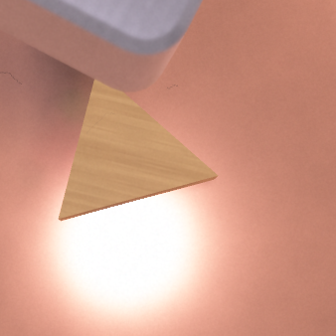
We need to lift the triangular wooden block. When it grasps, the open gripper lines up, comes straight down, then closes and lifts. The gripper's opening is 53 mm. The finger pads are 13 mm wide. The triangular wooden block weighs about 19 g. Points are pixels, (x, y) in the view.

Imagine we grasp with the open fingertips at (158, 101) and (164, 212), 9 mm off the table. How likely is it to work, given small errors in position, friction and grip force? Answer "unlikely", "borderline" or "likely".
borderline
